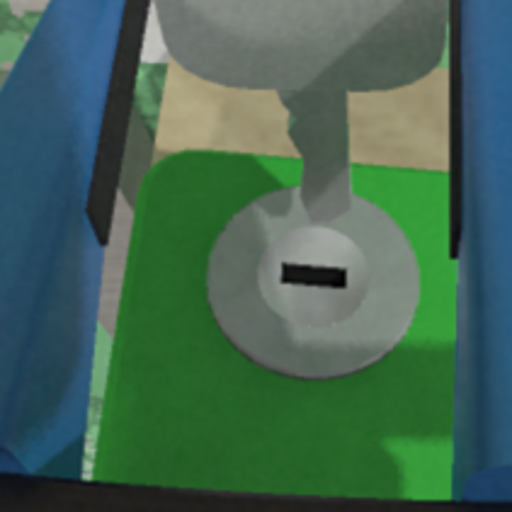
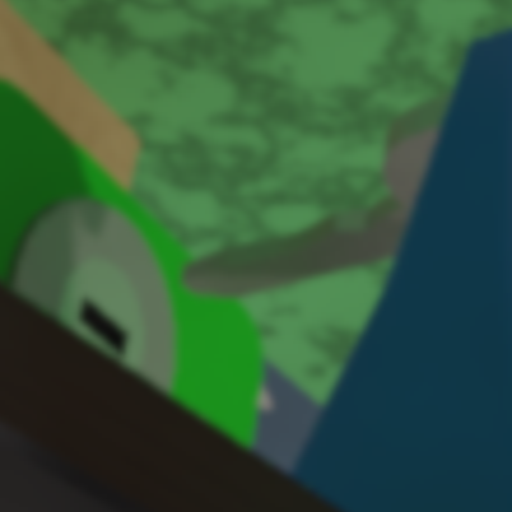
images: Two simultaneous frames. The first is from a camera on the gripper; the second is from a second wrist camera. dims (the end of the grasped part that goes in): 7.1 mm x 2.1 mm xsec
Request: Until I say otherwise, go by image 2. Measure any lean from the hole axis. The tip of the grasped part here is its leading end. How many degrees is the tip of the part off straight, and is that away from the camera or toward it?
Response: 5°, away from the camera

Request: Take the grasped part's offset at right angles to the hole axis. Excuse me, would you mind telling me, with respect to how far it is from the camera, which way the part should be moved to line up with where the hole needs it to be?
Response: Nearer the camera

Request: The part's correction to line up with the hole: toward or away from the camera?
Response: Toward

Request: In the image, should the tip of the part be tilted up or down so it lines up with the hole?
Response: up

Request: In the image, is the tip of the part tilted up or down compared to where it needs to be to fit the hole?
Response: down

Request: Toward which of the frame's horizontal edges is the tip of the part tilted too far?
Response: Toward the bottom edge

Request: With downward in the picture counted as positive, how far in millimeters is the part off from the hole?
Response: -3.0 mm

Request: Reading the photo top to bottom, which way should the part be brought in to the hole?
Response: Toward the bottom

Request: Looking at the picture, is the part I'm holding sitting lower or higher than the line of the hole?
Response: higher
